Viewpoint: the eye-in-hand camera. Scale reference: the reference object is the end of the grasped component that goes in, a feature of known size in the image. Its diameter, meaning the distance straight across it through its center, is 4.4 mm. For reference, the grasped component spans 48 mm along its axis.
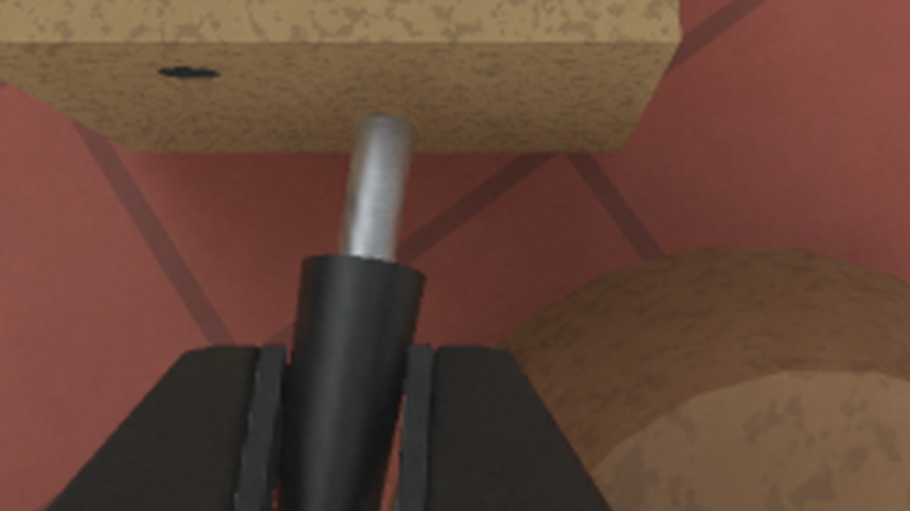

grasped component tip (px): (386, 123)
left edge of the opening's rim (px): (159, 72)
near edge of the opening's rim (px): (187, 67)
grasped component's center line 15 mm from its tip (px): (355, 328)
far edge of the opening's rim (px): (190, 78)
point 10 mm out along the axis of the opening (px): (179, 203)
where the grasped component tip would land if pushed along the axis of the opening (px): (388, 64)
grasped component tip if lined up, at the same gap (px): (185, 130)
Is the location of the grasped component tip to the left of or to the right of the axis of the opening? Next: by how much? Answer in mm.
right, 15.2 mm
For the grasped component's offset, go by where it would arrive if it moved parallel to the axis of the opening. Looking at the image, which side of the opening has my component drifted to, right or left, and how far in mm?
Right, 15.2 mm
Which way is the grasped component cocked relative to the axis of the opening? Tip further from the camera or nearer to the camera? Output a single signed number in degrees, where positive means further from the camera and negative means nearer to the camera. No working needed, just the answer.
8
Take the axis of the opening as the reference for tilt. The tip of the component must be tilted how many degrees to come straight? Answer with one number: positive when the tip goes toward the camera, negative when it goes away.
+8°
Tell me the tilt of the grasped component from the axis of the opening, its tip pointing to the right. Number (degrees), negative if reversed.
8
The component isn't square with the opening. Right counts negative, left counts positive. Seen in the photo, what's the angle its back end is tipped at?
8°
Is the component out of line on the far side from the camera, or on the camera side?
On the camera side, 6.0 mm.
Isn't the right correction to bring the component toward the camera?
No
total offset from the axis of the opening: 16.3 mm
